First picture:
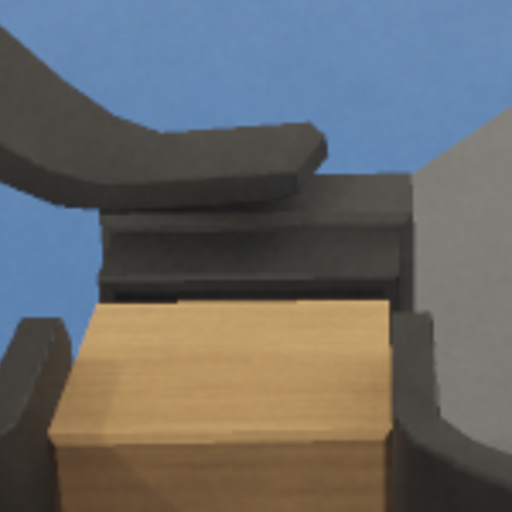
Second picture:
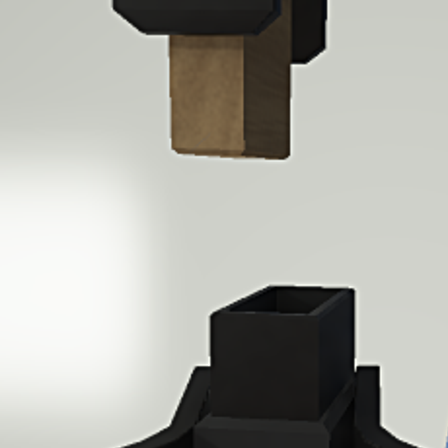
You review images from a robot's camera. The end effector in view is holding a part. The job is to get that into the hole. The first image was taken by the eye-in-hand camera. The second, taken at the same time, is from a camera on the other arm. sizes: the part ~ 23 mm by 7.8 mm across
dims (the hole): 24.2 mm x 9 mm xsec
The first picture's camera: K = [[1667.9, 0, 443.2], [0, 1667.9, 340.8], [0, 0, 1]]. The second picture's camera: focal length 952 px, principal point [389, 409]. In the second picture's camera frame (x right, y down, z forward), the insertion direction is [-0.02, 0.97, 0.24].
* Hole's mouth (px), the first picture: [251, 336]
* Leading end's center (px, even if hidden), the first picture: [246, 343]
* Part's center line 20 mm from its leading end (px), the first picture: [226, 465]
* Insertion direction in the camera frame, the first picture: [-0.04, -0.41, 0.91]
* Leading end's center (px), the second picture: [236, 157]
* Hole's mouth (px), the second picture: [290, 298]
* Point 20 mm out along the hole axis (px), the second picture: [290, 122]
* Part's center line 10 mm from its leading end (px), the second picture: [235, 66]
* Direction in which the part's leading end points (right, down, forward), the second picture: [-0.03, 0.97, 0.24]
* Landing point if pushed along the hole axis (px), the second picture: [238, 295]
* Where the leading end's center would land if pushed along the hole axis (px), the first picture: [258, 268]
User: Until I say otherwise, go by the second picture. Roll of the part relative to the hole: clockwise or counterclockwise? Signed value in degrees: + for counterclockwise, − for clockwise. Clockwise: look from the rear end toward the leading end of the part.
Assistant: 0
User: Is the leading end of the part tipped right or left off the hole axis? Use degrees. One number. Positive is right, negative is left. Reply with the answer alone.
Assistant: 0
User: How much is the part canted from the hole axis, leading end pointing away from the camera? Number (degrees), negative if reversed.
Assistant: 0
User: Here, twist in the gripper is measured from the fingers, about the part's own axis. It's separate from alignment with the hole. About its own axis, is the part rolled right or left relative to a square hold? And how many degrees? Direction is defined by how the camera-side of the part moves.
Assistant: 0 degrees
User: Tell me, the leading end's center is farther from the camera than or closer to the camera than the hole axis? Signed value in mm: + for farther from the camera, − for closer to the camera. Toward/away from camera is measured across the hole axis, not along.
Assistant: +2
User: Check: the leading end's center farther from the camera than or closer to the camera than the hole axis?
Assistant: Farther
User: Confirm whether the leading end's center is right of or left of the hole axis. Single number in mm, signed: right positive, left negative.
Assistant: -6
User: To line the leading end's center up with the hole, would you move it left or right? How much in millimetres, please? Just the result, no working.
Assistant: Right, 6 mm
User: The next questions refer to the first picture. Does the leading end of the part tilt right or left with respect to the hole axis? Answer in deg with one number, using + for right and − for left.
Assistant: 0
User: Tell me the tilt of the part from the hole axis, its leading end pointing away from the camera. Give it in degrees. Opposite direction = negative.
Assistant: 0
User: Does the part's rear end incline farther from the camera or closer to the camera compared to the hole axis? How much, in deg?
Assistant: 0 degrees
